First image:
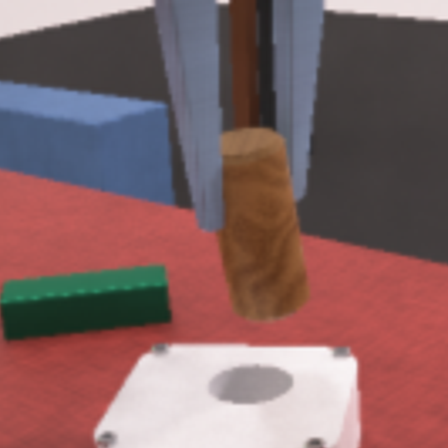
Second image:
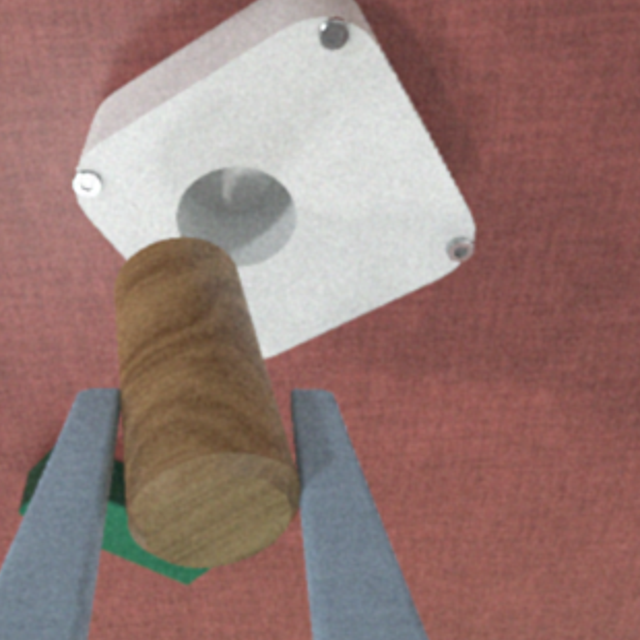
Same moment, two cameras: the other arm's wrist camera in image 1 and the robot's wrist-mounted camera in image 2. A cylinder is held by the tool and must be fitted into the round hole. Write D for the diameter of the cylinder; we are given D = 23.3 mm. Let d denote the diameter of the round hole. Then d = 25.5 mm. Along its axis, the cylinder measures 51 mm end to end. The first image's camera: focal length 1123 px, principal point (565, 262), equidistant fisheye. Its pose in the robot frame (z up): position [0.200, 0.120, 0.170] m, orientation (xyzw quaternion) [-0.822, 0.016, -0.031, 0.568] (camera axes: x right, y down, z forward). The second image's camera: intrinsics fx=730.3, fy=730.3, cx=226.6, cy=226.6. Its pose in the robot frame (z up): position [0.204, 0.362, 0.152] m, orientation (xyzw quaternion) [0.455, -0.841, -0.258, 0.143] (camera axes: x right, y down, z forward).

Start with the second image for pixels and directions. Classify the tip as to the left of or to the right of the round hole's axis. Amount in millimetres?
11.5 mm left

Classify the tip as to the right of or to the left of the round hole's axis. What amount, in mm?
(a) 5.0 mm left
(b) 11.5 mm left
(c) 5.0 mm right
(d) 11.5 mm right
b

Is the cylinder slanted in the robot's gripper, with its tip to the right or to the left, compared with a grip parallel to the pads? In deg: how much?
9.1 degrees left

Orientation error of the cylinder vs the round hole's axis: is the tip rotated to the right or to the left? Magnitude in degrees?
9.1 degrees left

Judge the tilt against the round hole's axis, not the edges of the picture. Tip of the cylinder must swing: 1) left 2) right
2
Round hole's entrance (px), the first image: (250, 383)
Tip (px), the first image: (271, 304)
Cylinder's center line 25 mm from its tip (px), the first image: (256, 227)
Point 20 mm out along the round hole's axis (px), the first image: (245, 320)
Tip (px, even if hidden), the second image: (176, 281)
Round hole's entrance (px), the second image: (236, 219)
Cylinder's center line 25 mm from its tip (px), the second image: (193, 379)
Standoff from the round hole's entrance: 20.8 mm
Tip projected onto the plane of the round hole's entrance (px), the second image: (181, 220)
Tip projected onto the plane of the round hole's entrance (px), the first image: (276, 369)
